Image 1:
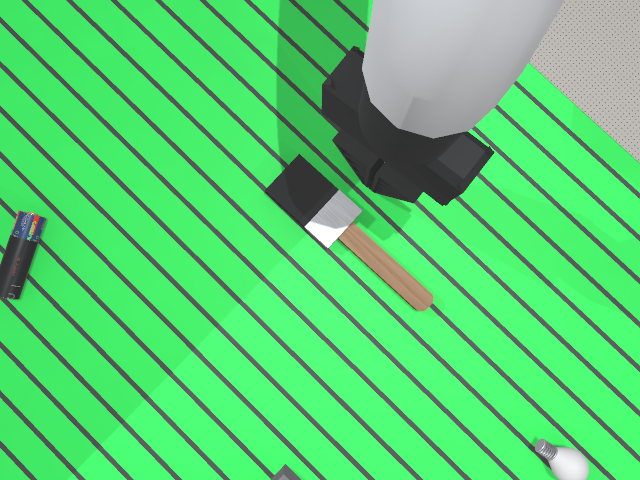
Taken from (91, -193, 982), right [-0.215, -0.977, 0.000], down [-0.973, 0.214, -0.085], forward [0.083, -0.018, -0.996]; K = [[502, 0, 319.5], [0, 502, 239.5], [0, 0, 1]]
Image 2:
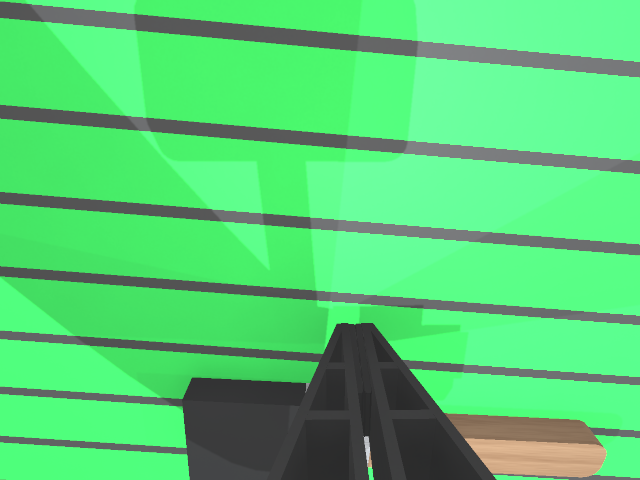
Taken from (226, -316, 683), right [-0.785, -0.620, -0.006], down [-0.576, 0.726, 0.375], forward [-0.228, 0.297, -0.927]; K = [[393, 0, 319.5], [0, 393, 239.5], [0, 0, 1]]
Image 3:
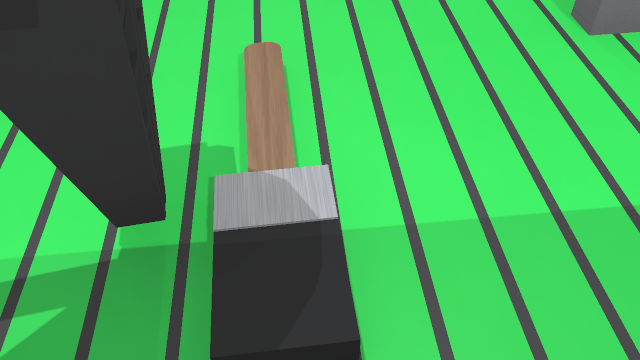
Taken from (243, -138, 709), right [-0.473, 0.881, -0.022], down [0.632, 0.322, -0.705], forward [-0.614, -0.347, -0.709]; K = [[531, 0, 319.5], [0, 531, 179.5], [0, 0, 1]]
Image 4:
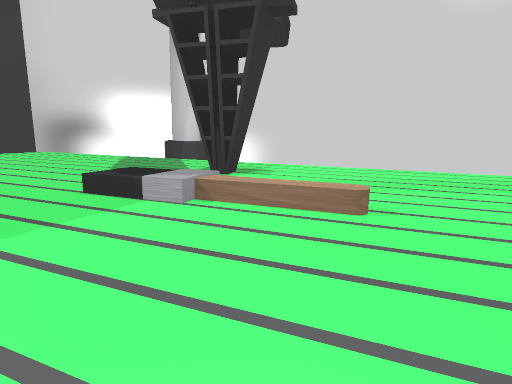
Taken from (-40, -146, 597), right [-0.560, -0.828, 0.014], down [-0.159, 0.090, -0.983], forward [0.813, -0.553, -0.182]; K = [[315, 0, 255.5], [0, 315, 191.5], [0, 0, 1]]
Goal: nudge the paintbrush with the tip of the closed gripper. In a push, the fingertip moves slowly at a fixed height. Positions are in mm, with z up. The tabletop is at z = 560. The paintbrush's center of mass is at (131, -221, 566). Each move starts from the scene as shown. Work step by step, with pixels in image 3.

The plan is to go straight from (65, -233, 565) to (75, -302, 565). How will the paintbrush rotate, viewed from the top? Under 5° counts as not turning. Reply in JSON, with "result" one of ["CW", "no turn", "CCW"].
Center of mass: (273, 188)
Path: (327, 89) to (195, 63)
Looking along the push, its line passes 67 mm right of the center of mass.
Pushing on the right turns it counterclockwise.
Answer: {"result": "CCW"}

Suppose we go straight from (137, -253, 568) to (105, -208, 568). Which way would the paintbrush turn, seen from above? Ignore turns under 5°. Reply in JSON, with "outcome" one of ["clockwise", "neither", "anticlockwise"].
Center of mass: (273, 188)
Path: (196, 168) to (336, 153)
Looking along the push, its line passes 14 mm left of the center of mass.
Pushing on the left turns it clockwise.
Answer: {"outcome": "clockwise"}

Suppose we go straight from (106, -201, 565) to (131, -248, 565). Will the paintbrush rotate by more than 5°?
Center of mass: (273, 188)
Path: (352, 166) to (216, 169)
Looking along the push, its line passes 13 mm right of the center of mass.
Pushing on the right turns it counterclockwise.
Answer: Yes

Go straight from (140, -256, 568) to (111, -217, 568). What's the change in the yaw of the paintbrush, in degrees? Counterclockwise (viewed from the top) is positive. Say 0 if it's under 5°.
Center of mass: (273, 188)
Path: (183, 170) to (308, 157)
Looking along the push, its line passes 14 mm left of the center of mass.
Pushing on the left turns it clockwise.
Answer: -22

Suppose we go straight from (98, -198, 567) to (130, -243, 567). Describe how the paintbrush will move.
Center of mass: (273, 188)
Path: (367, 153) to (229, 166)
Looking along the push, its line passes 14 mm right of the center of mass.
Pushing on the right turns it counterclockwise.
Answer: It slides, and turns counterclockwise by about 25° (seen from above).
